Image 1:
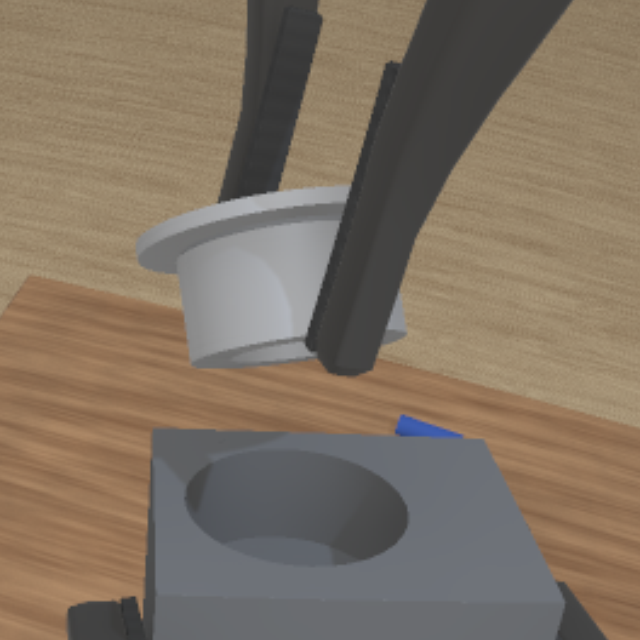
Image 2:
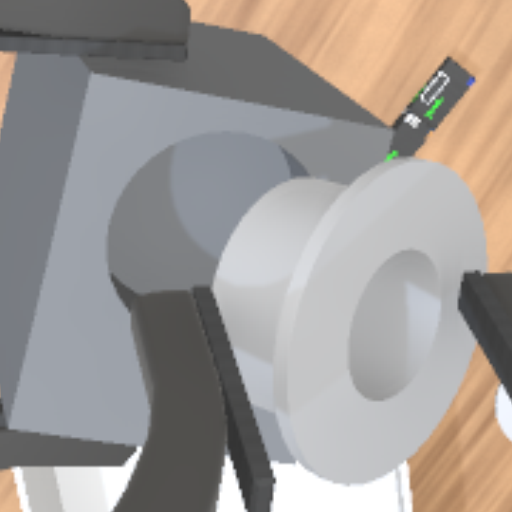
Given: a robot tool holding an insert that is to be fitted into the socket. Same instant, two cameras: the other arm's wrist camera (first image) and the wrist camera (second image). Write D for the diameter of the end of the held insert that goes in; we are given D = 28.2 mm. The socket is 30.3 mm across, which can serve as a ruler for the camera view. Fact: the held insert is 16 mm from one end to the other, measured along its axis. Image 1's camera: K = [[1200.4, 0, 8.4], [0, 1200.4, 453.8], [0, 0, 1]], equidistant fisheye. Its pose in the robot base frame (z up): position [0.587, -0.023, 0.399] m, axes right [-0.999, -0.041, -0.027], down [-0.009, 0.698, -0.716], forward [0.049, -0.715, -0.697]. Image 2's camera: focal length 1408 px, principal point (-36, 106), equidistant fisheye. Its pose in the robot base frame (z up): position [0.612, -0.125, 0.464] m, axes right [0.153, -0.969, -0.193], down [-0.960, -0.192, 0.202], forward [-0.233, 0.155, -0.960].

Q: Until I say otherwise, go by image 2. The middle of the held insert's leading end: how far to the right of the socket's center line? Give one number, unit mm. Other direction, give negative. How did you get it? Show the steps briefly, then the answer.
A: Leading end at (288, 292), socket at (217, 241)
Gap along the axis ≈ 20.6 mm
Pushed straight in, it lands at (244, 235)
Its miss has a component of 26.3 px to the right
Scale that way ≈ 7.21 px/mm
Offset = 26.3 / 7.21 = 3.6 mm
Answer: 3.6
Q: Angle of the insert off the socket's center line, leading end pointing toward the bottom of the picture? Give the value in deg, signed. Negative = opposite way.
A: 3
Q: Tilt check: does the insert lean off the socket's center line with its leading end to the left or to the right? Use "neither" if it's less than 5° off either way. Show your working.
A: Leading end at (288, 292)
10 mm back along its center line: (353, 312)
If it were straight, that would be at (313, 324)
The difference has a component of 43.7 px to the right
At about 8.18 px/mm, that's 43.7 / 8.18 = 5.3 mm
Its rear end leans asin(5.3 / 10) = 32° that way, so its leading end points to the left
Answer: left
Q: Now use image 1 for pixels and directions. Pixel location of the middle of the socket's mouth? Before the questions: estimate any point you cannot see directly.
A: (297, 503)
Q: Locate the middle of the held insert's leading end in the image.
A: (299, 350)
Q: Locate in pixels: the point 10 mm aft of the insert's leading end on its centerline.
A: (287, 274)
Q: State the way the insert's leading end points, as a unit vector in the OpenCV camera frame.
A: [0.12, 0.99, -0.06]
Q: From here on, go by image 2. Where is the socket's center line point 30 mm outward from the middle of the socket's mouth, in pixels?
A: (281, 329)
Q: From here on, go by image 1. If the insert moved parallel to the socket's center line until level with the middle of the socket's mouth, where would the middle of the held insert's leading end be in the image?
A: (284, 489)
